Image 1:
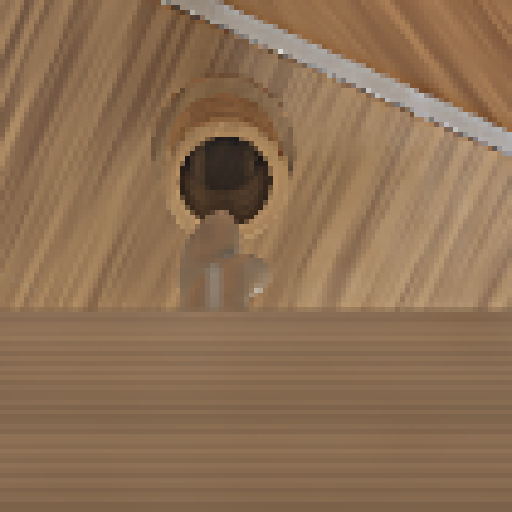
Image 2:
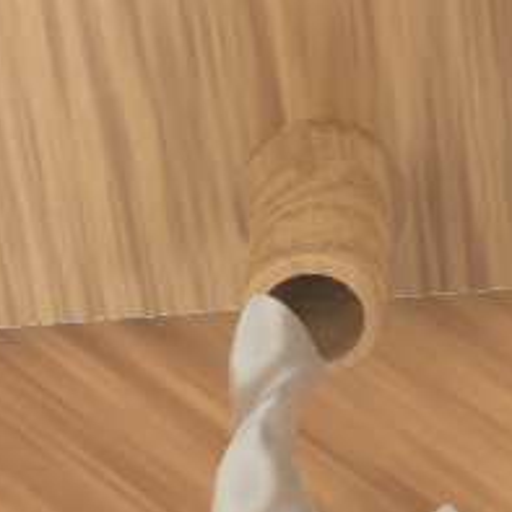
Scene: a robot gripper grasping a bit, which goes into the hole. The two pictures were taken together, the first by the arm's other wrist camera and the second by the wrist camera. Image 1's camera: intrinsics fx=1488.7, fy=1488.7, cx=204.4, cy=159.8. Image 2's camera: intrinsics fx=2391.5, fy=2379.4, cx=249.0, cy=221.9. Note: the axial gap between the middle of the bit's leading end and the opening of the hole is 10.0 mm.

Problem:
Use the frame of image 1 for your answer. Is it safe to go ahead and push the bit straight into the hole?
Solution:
No. Move the bit 5.4 mm up in the image. Then guide it straight in.
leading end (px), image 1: (223,251)
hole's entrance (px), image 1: (225,181)
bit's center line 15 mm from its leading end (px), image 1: (225,287)
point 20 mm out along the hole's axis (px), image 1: (228,219)
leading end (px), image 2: (281,330)
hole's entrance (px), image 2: (312,319)
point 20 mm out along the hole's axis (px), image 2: (304,435)
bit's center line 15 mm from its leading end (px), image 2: (273,420)
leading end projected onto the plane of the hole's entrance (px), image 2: (286,275)
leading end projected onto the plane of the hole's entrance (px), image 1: (222,230)
